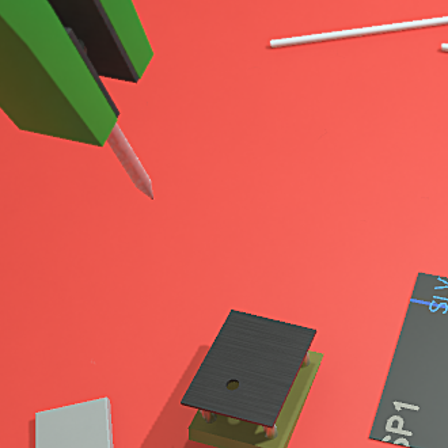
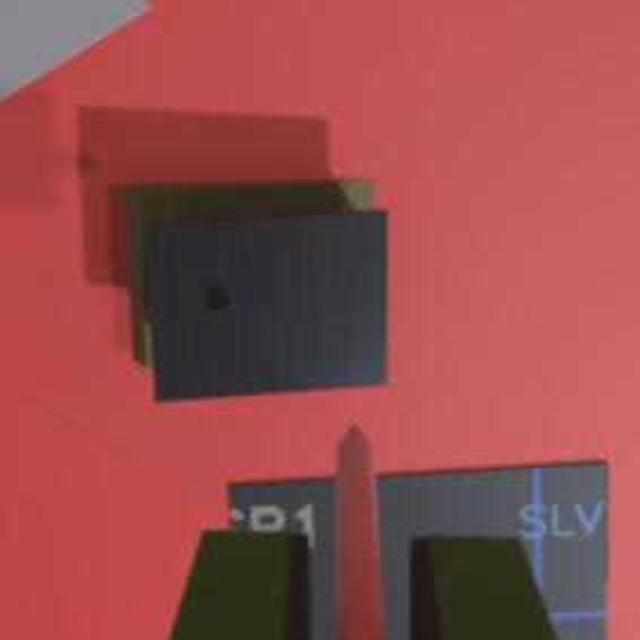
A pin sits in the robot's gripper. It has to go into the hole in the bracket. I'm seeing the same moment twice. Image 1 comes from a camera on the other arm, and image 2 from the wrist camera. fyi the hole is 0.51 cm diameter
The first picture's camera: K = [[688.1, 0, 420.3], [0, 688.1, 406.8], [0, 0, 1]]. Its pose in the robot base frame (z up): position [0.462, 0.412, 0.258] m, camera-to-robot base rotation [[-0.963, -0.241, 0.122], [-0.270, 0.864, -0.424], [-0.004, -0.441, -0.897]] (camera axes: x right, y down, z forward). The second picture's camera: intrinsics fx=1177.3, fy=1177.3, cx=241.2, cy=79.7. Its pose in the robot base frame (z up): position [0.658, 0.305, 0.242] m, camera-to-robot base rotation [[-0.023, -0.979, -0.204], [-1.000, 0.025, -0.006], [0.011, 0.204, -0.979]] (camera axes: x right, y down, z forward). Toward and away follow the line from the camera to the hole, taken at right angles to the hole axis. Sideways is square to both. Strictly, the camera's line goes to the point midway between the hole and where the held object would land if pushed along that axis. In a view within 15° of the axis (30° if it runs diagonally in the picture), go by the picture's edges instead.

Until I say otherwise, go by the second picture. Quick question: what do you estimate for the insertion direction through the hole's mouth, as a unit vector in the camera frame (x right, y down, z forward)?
[-0.11, -0.20, 0.97]
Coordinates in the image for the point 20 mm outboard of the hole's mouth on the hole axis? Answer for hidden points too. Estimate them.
(226, 338)
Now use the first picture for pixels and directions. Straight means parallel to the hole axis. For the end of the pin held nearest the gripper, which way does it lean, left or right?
left
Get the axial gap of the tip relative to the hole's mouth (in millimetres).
79.4 mm
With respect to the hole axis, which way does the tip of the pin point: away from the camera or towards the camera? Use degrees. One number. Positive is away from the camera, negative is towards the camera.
+8.1
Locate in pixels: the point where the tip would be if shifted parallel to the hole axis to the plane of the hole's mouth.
(213, 353)
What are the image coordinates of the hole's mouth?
(232, 384)
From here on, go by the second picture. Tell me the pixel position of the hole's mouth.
(216, 297)
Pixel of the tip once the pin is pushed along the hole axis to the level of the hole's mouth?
(272, 230)
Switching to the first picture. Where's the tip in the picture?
(152, 198)
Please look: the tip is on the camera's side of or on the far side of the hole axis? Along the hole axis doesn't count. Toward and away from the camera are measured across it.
Far side
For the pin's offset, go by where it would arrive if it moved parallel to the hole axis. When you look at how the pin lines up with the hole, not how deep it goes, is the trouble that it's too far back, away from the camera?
Yes
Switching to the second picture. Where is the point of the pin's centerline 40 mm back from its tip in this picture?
(359, 621)
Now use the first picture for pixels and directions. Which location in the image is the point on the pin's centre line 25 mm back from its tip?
(115, 138)
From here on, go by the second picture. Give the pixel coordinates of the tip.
(354, 425)
